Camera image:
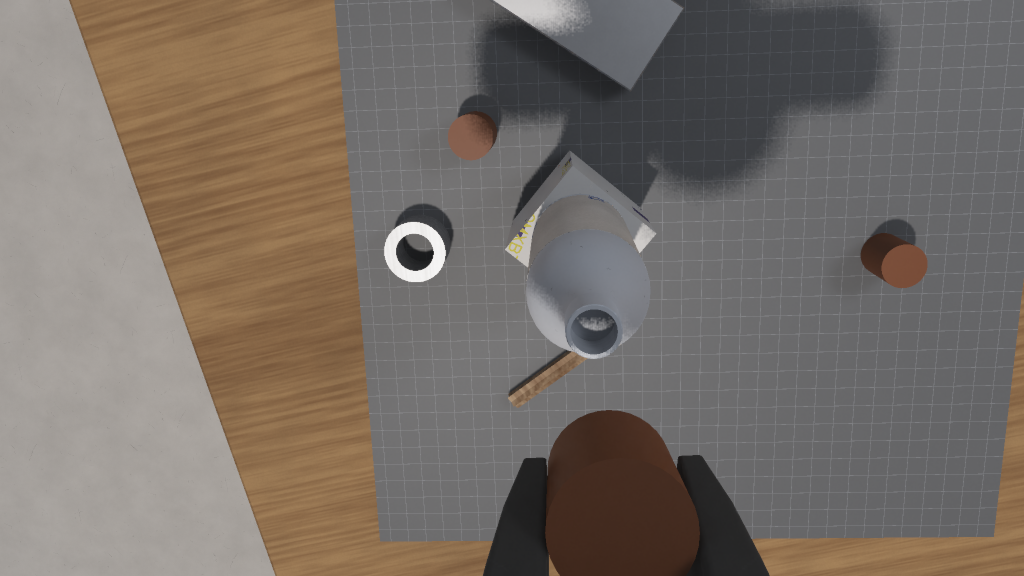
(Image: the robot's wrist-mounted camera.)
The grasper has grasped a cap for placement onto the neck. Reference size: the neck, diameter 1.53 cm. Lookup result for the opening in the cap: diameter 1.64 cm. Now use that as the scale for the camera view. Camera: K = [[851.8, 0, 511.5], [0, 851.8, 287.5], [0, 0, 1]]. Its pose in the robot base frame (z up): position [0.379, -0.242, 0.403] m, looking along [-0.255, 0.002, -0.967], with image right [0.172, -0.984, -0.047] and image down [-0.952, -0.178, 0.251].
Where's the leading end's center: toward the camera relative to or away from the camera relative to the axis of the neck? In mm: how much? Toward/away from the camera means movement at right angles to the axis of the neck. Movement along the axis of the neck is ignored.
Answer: Toward, 5.3 mm

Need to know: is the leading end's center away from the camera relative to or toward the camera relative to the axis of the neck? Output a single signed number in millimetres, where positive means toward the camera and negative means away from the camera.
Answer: 5.3

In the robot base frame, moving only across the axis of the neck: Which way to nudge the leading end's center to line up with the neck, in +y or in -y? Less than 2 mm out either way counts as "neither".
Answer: -y

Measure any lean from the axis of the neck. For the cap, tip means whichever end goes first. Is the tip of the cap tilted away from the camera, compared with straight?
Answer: Yes

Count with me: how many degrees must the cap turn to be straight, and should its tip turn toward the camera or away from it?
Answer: 9 degrees, toward the camera.

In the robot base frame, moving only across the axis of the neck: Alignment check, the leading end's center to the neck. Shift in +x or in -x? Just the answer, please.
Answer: -x

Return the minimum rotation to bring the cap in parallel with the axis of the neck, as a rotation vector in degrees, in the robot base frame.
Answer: [2, -9, 0]

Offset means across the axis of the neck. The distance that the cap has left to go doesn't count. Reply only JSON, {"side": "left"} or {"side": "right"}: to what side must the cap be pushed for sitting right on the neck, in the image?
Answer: {"side": "right"}

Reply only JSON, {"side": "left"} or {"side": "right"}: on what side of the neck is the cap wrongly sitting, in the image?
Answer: {"side": "left"}

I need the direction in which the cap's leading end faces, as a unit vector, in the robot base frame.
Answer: [-0.16, -0.03, -0.99]
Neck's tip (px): [594, 332]
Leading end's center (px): [609, 470]
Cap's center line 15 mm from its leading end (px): [615, 501]
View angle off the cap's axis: 17°
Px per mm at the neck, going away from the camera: 3.6
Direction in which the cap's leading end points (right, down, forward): [0.05, -0.09, 0.99]
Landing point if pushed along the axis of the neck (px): [587, 313]
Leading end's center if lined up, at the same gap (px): [619, 498]
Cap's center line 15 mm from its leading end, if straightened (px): [615, 517]
